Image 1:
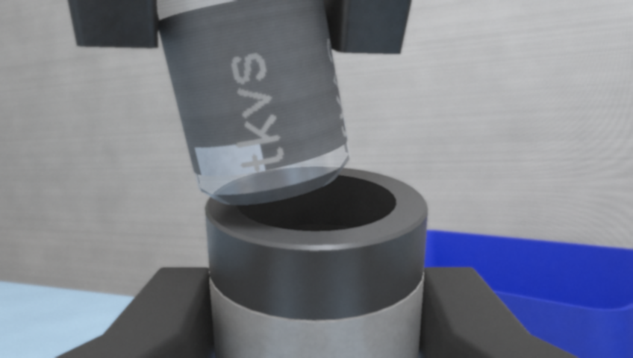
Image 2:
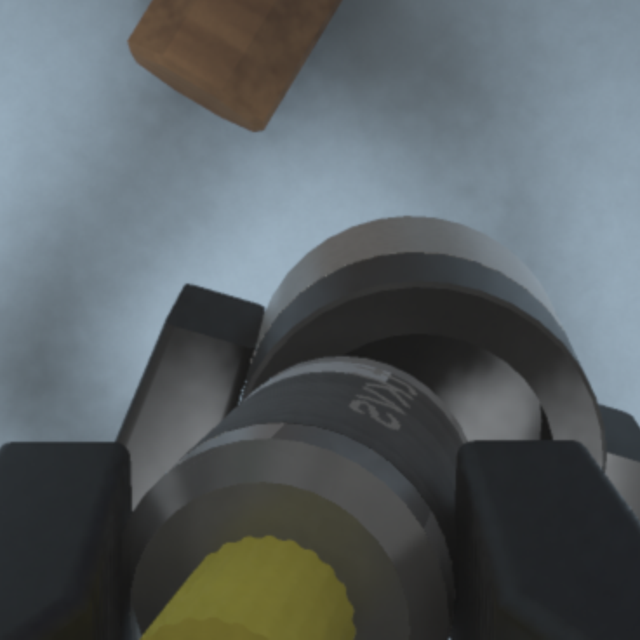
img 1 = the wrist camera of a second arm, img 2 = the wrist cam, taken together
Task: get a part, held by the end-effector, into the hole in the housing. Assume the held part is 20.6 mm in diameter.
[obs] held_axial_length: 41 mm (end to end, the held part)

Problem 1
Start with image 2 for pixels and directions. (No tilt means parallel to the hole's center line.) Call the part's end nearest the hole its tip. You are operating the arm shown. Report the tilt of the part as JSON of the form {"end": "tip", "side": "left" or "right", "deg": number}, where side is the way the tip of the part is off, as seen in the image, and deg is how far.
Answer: {"end": "tip", "side": "right", "deg": 9}
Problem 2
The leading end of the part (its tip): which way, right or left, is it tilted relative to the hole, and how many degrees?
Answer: Right, 9°
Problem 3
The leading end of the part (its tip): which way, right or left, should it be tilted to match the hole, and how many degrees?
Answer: Left, 9°
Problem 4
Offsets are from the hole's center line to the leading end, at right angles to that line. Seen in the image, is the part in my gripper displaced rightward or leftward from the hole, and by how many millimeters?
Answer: Leftward, 5.5 mm
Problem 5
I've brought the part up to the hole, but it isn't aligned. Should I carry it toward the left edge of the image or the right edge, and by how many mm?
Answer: The right edge, 5.5 mm
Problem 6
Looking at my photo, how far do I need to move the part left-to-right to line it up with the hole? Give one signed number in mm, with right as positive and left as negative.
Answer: +5.5 mm
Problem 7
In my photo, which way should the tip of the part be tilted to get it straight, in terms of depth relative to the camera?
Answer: Toward the camera
